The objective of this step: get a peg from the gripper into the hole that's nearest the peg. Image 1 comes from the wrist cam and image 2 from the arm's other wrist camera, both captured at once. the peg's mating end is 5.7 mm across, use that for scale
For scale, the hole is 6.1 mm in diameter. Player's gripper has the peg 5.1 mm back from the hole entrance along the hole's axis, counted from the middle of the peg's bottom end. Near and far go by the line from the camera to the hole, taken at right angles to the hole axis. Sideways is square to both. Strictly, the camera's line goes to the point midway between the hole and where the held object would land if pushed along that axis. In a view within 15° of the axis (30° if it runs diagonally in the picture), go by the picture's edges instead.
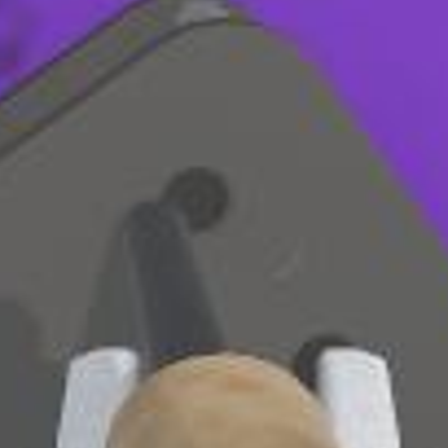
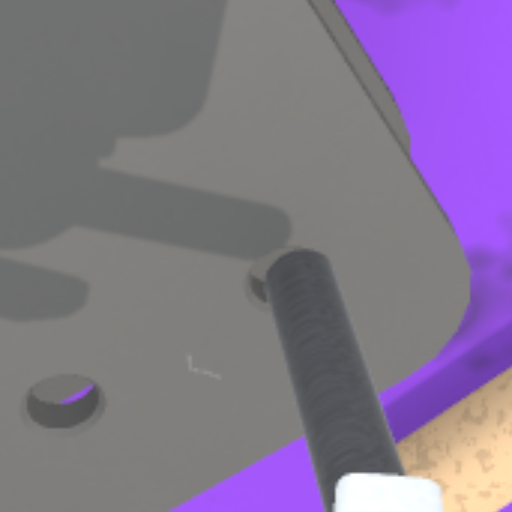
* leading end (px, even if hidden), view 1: (154, 227)
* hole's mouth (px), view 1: (196, 203)
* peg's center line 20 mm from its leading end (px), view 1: (176, 310)
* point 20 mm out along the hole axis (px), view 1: (240, 276)
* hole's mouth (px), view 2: (285, 280)
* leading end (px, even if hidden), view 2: (298, 275)
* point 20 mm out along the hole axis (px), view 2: (333, 458)
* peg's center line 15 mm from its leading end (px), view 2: (337, 401)
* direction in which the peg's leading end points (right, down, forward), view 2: [-0.23, -0.38, 0.89]
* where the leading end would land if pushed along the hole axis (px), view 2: (287, 236)
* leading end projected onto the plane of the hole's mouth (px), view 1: (146, 210)
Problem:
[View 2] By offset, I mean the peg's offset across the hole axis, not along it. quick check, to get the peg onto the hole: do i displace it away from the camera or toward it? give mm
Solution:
away from the camera, 5 mm
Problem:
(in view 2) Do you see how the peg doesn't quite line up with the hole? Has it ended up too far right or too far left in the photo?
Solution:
It's ended up too far right.
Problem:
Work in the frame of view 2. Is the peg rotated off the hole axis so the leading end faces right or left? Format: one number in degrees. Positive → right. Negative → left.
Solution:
-1
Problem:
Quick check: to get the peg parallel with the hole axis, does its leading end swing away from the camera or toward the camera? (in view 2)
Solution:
toward
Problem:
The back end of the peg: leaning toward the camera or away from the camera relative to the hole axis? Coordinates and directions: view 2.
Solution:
toward
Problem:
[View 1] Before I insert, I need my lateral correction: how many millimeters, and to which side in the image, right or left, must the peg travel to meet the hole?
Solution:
4 mm, right
